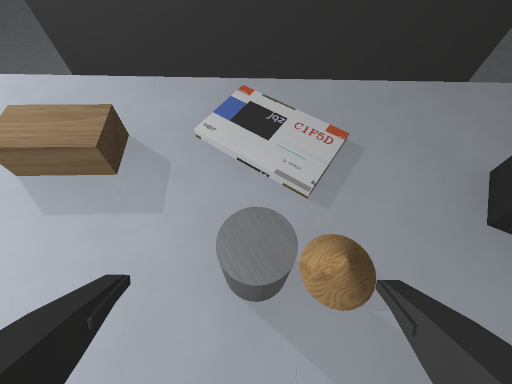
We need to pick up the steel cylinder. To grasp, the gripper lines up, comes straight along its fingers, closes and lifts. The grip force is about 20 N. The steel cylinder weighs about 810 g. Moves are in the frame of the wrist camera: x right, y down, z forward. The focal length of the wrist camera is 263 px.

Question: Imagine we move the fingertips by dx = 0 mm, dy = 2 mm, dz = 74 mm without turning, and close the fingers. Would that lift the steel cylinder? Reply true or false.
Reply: true

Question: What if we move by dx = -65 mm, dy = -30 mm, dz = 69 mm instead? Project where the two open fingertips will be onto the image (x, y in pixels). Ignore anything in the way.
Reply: (82, 200) and (231, 203)

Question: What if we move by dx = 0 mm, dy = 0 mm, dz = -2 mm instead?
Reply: (127, 281) and (378, 286)

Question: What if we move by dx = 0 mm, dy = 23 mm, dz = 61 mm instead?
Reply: (176, 282) and (332, 285)

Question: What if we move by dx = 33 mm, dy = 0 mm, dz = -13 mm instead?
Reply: (206, 291) and (484, 296)

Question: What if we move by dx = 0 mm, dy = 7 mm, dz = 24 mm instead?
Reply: (153, 276) and (353, 280)

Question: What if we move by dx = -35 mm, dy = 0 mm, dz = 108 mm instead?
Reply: (151, 235) and (273, 238)

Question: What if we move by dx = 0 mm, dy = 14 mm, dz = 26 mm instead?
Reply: (155, 290) and (352, 294)
